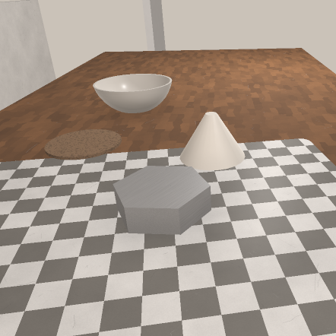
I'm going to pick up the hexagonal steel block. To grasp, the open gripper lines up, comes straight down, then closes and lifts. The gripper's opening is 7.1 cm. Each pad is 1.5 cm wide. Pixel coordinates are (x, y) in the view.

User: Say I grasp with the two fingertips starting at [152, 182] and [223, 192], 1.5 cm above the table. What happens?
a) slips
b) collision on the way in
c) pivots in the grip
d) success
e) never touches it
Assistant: b
